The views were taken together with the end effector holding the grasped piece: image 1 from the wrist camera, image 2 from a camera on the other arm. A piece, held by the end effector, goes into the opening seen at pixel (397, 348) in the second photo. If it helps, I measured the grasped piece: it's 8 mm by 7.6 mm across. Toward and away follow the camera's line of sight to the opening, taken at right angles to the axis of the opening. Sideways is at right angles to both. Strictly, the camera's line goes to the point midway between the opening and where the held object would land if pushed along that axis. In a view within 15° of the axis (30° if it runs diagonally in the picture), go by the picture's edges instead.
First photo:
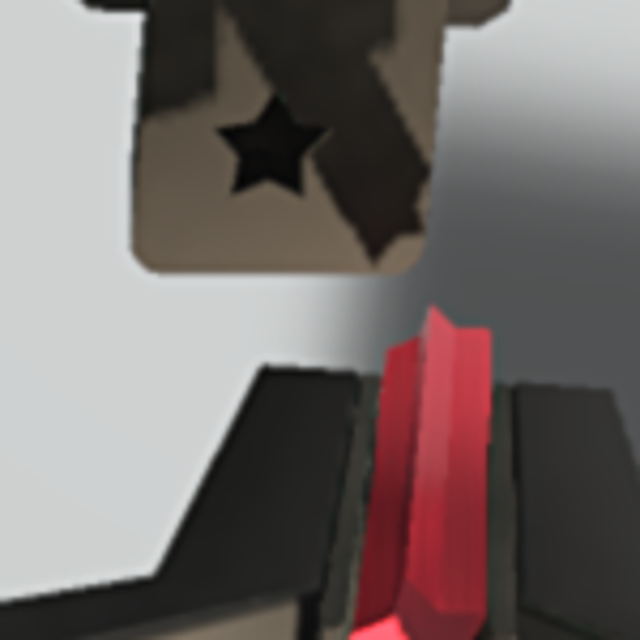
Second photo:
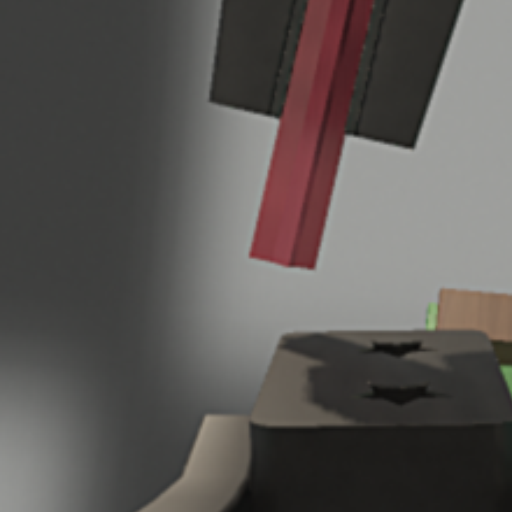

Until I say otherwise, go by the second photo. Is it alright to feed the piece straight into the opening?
No. Tilt the piece's rear end 13.8° to the left and 2.9° toward the viewer, pivoting on its tip. Turn it 17.6° clockwise, as seen from its rear end. Move the piece 13 mm to the right and 14 mm toward the viewer. Then slide it straight in.
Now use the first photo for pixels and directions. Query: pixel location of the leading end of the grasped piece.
(442, 355)
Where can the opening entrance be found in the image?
(271, 148)
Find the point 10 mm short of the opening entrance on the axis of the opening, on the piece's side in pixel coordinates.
(285, 191)
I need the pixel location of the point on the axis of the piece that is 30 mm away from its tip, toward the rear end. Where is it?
(424, 617)
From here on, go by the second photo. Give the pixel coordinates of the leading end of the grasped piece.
(279, 262)
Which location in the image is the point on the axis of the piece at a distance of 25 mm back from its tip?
(327, 50)
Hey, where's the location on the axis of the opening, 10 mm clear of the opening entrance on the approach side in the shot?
(396, 254)
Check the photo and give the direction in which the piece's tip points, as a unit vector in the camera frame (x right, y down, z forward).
[-0.23, 0.97, 0.04]
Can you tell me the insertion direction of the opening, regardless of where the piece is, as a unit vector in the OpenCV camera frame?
[0.01, 0.99, 0.11]
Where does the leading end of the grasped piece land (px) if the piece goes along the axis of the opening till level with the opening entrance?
(280, 326)
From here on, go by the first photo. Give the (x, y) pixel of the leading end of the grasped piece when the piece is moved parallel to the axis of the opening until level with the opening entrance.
(423, 314)
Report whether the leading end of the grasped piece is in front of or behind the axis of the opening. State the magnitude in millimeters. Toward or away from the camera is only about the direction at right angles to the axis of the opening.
behind, 18 mm
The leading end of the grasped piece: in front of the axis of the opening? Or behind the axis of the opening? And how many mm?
behind, 18 mm
